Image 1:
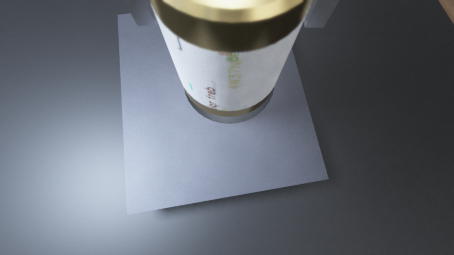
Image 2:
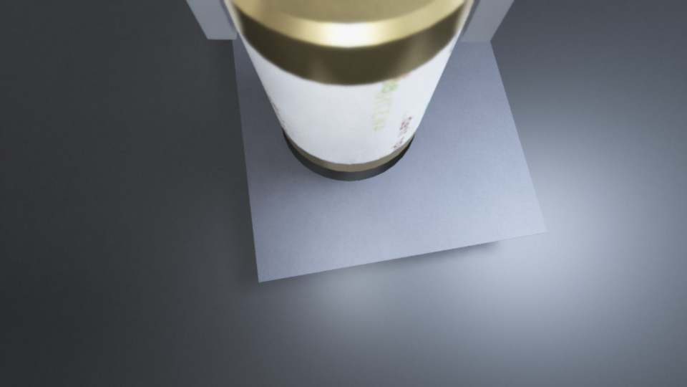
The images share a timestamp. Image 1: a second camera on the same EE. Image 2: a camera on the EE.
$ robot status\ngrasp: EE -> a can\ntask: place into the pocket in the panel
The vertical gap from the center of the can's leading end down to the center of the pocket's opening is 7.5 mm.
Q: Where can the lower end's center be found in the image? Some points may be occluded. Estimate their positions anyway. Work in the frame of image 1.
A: [228, 74]
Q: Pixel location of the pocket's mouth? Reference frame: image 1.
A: [229, 80]
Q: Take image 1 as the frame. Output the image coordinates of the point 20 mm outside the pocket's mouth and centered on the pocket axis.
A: [229, 61]
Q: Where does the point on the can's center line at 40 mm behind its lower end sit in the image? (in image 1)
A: [230, 20]
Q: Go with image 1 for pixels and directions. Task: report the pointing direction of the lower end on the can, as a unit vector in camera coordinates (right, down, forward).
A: [-0.02, 0.27, 0.96]
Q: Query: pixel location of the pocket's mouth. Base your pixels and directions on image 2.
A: [349, 115]
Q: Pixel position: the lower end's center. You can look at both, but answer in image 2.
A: [350, 106]
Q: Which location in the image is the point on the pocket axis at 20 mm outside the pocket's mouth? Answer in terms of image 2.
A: [348, 87]
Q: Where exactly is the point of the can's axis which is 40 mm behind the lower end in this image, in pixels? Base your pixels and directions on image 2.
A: [349, 30]
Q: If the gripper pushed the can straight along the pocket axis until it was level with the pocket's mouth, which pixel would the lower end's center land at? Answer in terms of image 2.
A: [350, 115]
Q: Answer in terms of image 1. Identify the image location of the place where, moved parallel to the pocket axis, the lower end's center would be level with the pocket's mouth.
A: [228, 80]
